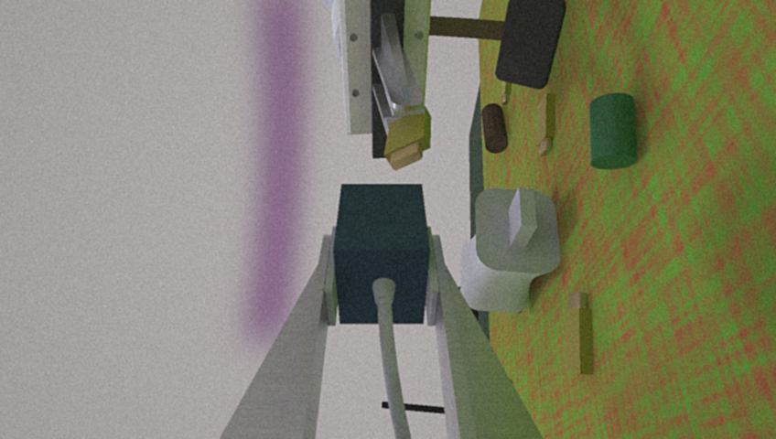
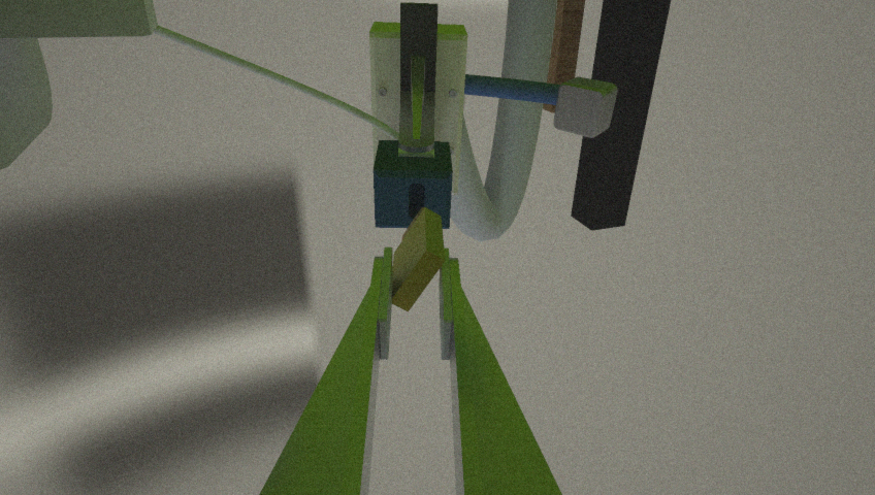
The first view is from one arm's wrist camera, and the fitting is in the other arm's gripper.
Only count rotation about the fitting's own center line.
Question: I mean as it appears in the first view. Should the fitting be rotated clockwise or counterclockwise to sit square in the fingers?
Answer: clockwise

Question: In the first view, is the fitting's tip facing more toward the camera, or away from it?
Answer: toward

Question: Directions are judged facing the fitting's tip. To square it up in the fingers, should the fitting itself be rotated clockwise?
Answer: yes

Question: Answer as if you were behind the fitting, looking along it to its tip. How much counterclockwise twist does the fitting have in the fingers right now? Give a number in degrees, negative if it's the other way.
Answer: -31

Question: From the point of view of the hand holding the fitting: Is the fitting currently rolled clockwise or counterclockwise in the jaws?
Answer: clockwise
